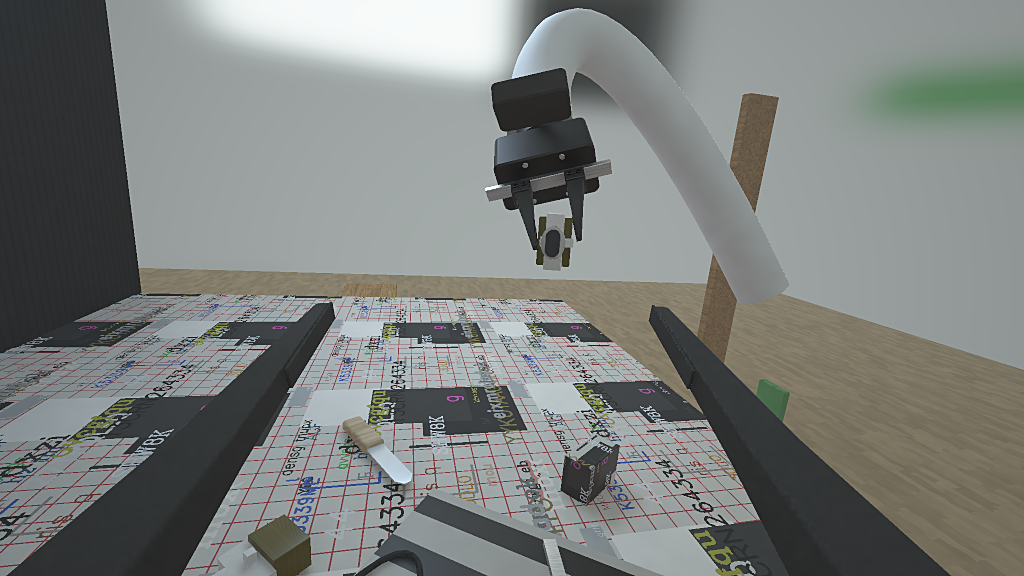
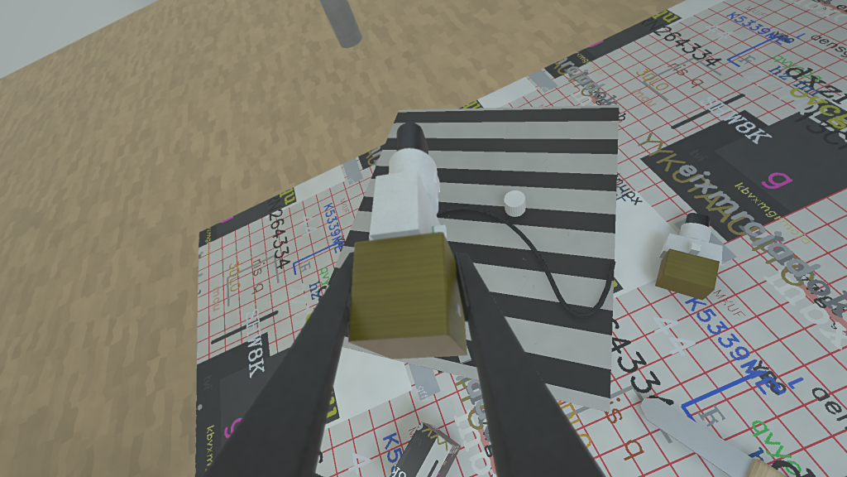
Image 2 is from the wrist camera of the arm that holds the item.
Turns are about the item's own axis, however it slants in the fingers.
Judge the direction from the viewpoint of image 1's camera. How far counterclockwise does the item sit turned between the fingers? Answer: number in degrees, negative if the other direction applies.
-15.7
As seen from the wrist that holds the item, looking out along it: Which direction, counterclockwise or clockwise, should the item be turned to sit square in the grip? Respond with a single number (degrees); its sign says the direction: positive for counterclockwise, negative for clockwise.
-15.7
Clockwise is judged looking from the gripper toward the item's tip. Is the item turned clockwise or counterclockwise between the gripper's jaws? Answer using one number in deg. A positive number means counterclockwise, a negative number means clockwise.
15.7
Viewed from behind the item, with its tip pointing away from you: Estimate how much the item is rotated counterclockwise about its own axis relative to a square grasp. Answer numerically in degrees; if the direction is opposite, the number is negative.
15.7
